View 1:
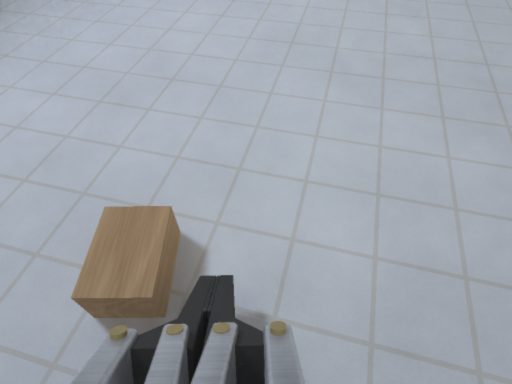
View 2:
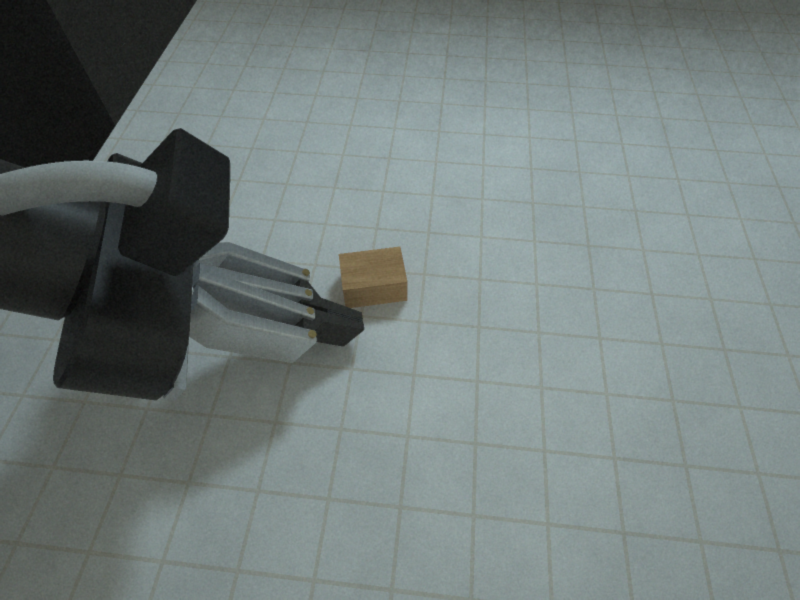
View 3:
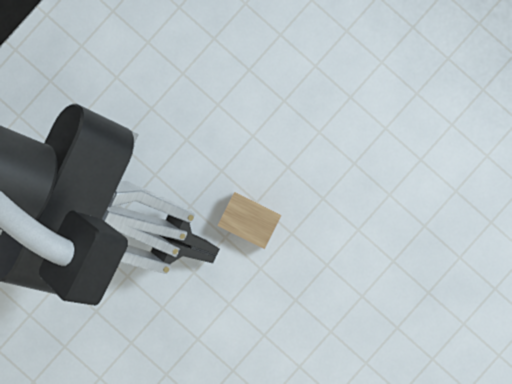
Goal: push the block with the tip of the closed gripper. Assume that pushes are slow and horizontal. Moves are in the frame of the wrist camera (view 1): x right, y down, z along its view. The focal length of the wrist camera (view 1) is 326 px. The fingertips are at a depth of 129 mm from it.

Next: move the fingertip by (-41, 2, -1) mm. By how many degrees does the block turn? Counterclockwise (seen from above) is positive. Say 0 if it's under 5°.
-46

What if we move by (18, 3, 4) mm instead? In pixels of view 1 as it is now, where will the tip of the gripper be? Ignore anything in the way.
(262, 306)

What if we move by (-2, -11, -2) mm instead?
(211, 275)

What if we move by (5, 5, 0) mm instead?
(229, 314)
